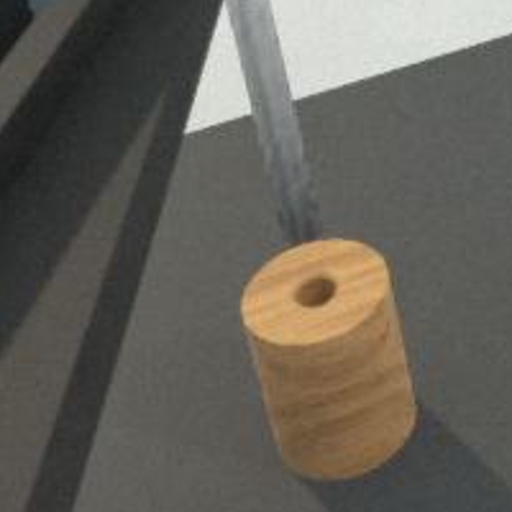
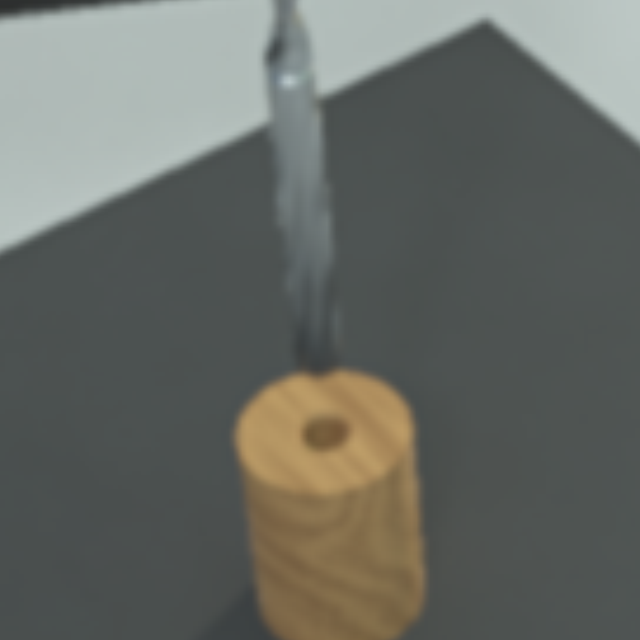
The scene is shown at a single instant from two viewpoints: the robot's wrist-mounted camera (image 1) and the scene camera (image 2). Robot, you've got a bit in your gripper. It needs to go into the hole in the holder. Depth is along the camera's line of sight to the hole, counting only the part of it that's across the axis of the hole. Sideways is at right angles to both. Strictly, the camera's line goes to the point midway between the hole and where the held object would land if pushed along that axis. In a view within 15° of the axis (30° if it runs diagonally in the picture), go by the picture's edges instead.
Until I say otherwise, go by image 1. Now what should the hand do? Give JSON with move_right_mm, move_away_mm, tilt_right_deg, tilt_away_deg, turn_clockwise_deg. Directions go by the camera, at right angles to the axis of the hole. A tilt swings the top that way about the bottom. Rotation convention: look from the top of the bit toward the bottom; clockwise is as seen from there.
{"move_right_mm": -0.1, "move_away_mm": -0.1, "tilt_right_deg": 0, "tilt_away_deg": 0, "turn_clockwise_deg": 0}
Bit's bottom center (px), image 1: [303, 235]
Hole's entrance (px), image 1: [315, 290]
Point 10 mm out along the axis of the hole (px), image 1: [295, 206]
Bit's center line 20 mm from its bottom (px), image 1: [260, 53]
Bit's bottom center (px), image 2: [319, 365]
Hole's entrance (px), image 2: [324, 431]
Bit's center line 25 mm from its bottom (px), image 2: [291, 88]
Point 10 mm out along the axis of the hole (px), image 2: [313, 330]
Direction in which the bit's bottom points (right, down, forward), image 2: [0.02, 0.67, 0.74]
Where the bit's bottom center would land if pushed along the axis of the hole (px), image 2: [326, 431]
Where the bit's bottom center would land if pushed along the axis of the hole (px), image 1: [316, 289]
